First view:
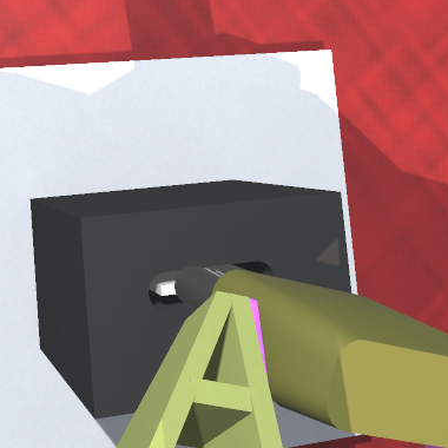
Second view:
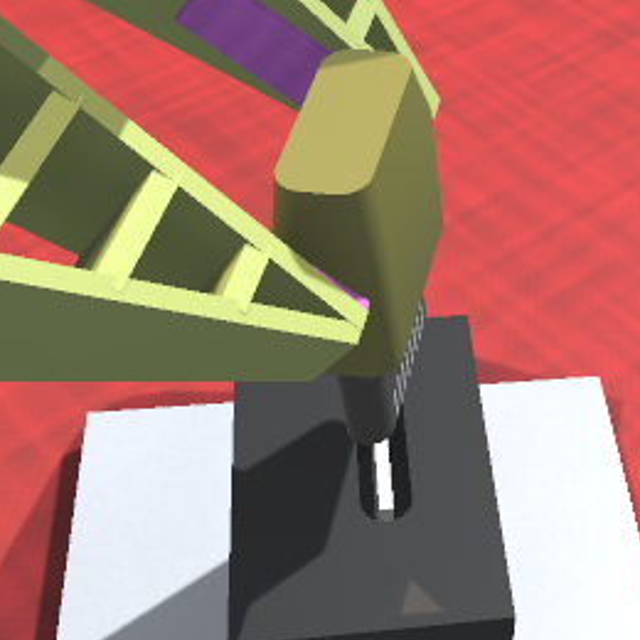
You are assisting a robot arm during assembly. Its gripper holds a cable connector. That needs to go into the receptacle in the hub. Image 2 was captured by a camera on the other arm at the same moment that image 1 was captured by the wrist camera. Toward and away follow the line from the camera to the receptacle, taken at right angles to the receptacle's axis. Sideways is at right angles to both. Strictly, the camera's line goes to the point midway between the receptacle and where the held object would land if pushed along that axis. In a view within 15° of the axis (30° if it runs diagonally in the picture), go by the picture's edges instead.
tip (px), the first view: [237, 293]
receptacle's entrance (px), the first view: [212, 285]
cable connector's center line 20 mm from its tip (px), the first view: [338, 351]
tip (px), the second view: [388, 370]
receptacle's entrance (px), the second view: [381, 446]
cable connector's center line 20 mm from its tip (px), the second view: [362, 217]
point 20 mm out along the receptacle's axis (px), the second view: [380, 296]
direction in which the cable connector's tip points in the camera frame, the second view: [0.03, 0.73, 0.69]
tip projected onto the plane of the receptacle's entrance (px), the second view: [389, 439]
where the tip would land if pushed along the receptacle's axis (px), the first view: [206, 280]
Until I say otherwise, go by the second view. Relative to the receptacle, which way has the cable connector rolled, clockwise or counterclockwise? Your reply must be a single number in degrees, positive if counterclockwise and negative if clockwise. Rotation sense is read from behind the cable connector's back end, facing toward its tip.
-18
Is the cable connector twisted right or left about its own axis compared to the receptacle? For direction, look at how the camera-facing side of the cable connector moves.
left
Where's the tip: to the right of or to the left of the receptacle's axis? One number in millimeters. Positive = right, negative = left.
1
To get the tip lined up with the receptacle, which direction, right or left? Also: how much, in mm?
left, 1 mm
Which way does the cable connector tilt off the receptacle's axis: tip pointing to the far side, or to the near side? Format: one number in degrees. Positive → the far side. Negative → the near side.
4
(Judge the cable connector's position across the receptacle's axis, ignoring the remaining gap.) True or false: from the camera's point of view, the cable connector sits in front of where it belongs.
False
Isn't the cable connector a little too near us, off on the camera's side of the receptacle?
No
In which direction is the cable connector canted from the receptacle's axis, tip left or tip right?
right
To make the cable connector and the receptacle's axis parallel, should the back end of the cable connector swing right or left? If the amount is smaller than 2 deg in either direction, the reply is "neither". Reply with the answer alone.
right
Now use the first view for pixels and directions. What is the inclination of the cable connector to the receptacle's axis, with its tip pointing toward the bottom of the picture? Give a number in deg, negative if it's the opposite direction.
-4
